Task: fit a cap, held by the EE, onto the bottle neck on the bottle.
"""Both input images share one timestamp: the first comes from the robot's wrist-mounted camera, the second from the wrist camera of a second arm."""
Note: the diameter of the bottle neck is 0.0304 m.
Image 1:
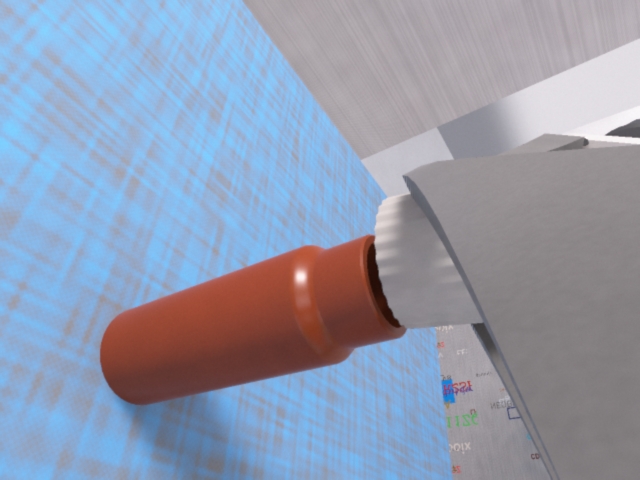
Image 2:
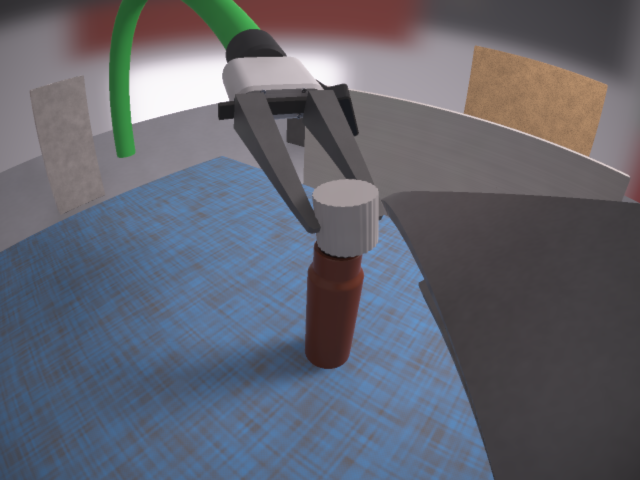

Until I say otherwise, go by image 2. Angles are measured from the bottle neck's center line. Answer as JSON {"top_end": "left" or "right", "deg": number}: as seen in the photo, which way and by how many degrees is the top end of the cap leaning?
{"top_end": "left", "deg": 8}
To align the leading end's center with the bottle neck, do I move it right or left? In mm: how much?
Left, 4.8 mm
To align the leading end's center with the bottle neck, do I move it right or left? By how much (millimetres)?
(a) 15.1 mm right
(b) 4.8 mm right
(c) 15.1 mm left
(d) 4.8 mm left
d
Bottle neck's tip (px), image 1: (387, 284)
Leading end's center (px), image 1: (401, 262)
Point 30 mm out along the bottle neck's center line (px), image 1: (494, 253)
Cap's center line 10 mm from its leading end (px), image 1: (436, 256)
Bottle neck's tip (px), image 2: (338, 246)
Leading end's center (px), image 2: (347, 239)
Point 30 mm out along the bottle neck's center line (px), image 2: (343, 202)
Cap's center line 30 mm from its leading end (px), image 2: (345, 193)
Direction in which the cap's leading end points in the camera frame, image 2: [0.08, 0.84, 0.54]
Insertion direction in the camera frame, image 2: [-0.05, 0.83, 0.55]
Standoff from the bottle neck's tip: 5.8 mm
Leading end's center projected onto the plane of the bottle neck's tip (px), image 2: (346, 247)
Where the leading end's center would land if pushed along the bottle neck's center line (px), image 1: (383, 267)
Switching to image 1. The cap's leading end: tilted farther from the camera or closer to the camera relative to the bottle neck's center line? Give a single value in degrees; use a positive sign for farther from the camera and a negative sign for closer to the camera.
1
